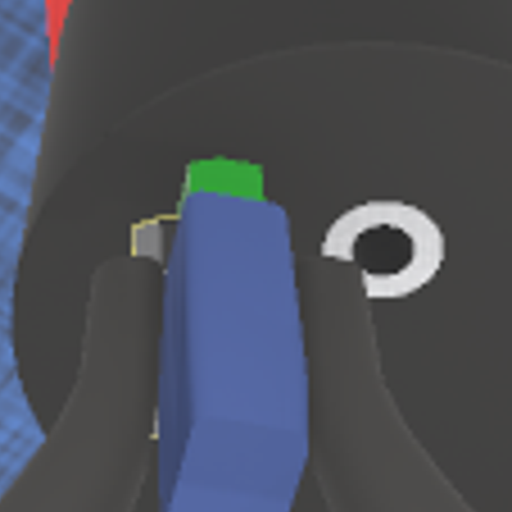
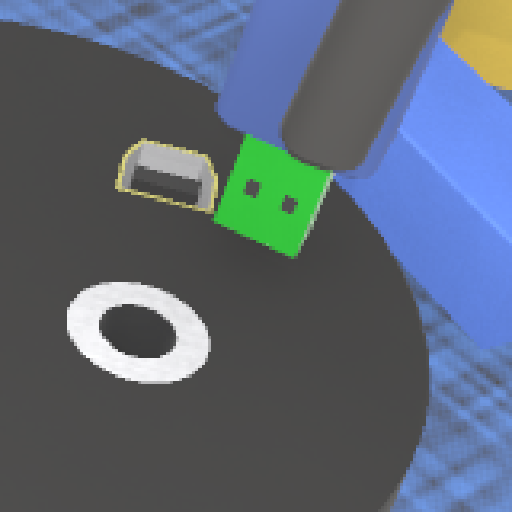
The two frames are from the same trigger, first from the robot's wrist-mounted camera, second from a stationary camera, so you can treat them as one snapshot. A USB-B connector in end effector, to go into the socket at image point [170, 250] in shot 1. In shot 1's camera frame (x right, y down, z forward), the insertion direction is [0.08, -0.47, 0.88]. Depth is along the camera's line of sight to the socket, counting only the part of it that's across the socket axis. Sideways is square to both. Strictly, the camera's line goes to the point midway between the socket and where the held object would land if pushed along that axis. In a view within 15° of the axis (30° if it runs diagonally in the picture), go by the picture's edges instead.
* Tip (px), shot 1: x=217, y=189
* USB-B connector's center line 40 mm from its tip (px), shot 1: x=233, y=460
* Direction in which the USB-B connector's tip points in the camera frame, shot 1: [0.06, -0.44, 0.90]
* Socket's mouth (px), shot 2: x=169, y=173
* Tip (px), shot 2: x=265, y=219
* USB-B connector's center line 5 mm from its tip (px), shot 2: x=281, y=180
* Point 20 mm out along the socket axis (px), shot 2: x=219, y=7
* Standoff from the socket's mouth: 2 mm
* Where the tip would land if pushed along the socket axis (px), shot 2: x=260, y=233
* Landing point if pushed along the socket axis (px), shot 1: x=217, y=180
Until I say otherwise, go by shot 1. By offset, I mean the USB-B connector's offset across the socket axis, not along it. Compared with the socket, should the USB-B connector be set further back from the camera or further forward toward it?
Further back
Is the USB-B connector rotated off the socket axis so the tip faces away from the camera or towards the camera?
Away
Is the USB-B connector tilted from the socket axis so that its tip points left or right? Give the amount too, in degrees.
Left, 1°
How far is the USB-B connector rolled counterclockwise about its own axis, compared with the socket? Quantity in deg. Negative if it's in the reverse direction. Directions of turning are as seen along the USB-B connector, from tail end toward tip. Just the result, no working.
-14
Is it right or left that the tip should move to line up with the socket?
Left
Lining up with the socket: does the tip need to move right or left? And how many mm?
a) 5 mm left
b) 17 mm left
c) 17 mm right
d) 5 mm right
a
